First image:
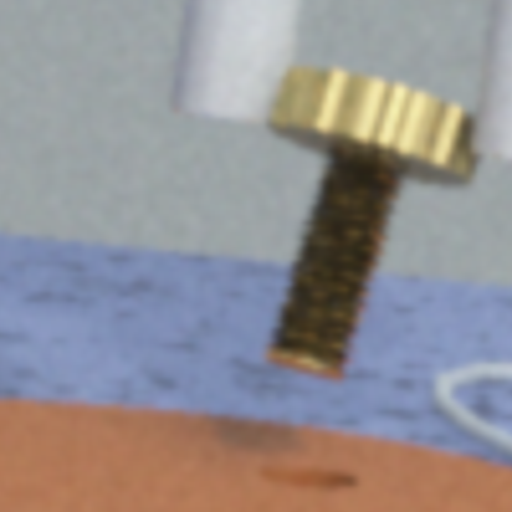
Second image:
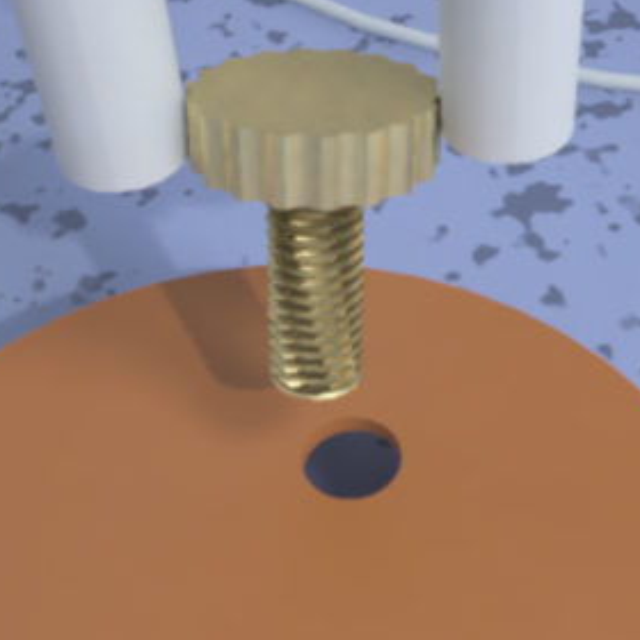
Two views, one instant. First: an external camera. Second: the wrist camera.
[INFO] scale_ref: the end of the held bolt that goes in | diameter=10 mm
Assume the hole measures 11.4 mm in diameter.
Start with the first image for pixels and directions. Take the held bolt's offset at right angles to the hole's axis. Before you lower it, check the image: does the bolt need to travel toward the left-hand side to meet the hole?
No
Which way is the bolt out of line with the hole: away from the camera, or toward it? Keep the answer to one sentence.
It is out of line away from the camera.
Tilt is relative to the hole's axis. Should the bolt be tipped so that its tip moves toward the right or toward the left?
Its tip should move toward the right.
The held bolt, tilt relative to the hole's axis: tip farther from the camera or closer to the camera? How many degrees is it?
closer, 15°
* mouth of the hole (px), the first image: [308, 477]
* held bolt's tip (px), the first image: [303, 369]
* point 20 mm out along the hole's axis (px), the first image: [329, 300]
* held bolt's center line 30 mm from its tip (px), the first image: [381, 115]
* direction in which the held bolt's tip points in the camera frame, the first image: [-0.24, 0.93, -0.29]
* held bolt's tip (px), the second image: [316, 377]
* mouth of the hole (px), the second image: [351, 457]
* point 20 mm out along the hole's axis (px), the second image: [339, 341]
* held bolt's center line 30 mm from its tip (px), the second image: [314, 109]
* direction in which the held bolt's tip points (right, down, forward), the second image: [-0.02, 0.84, 0.54]
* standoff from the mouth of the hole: 0.0115 m
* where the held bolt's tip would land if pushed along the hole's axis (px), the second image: [324, 441]
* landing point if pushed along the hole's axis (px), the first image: [291, 470]
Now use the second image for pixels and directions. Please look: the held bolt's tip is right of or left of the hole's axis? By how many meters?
left, 0.0028 m
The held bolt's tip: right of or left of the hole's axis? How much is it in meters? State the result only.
left, 0.0028 m
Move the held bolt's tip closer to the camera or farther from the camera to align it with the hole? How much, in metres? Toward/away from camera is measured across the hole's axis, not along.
closer, 0.0027 m
